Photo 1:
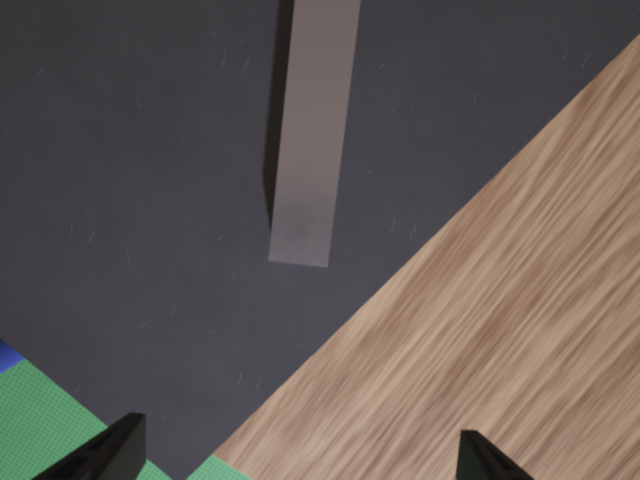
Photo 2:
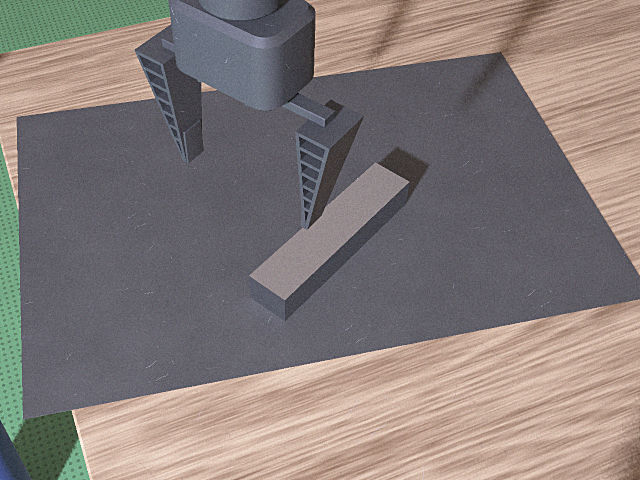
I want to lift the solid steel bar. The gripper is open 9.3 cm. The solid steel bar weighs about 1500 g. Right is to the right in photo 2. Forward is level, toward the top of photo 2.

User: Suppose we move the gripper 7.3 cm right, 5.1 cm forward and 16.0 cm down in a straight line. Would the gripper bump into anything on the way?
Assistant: Yes
